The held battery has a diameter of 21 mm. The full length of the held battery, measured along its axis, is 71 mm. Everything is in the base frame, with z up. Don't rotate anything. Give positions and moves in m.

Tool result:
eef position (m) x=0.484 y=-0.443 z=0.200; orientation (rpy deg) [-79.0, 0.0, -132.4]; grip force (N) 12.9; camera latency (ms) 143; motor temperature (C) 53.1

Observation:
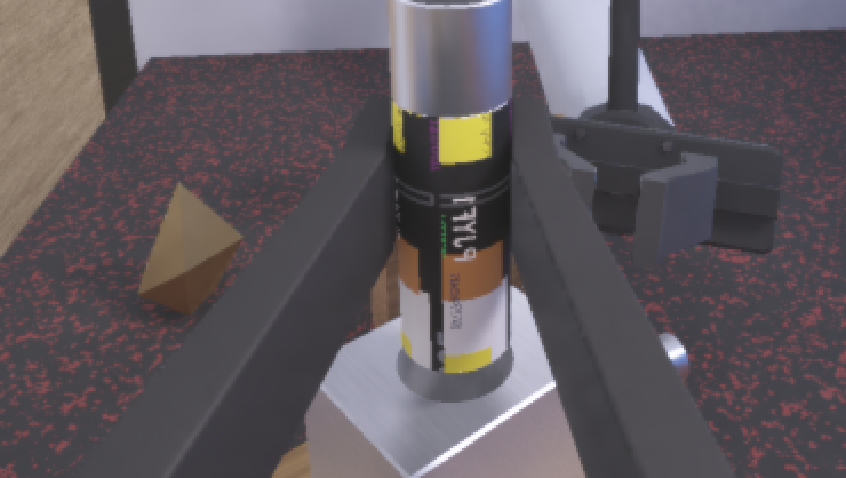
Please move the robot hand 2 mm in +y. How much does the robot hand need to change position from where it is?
x=0.000 y=0.002 z=0.000
